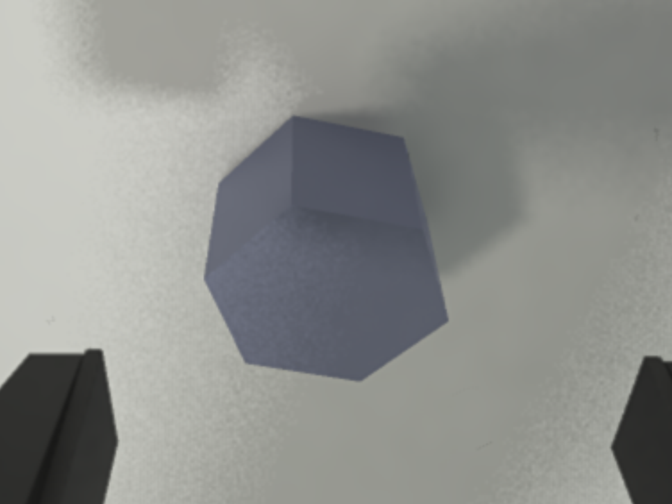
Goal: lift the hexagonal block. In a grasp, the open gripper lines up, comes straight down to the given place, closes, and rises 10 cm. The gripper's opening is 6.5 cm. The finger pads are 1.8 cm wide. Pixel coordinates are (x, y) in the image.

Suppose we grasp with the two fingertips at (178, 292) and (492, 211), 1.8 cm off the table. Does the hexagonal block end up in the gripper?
Yes
